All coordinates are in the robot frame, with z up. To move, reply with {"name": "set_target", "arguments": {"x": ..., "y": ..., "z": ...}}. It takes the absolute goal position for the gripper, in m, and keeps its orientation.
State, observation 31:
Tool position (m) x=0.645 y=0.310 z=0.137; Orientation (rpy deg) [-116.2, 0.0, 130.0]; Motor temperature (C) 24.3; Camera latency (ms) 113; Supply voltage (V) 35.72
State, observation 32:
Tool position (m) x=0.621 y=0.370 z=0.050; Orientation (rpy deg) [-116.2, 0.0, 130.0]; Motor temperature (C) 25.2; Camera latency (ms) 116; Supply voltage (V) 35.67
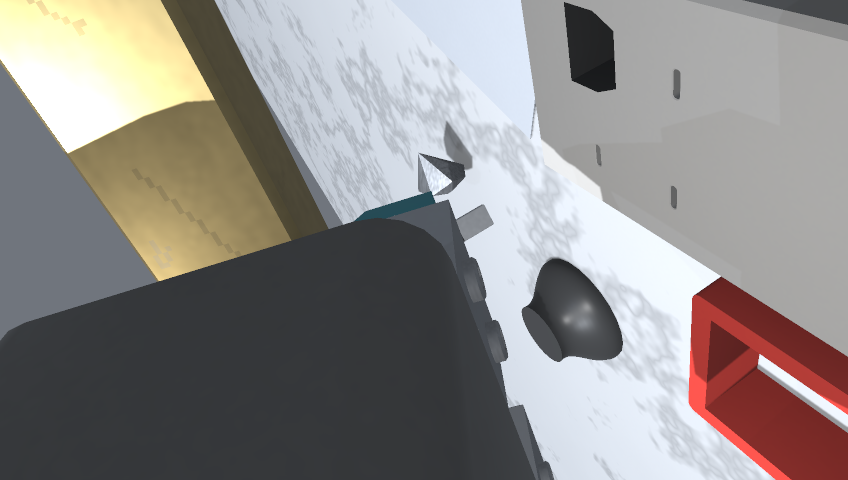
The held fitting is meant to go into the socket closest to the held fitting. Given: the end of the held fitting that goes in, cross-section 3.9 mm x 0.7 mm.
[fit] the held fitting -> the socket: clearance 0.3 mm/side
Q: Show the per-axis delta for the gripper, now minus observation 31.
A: x=-0.024 y=0.060 z=-0.087
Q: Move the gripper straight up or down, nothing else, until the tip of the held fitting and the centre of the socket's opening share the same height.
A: {"name": "set_target", "arguments": {"x": 0.621, "y": 0.370, "z": 0.026}}
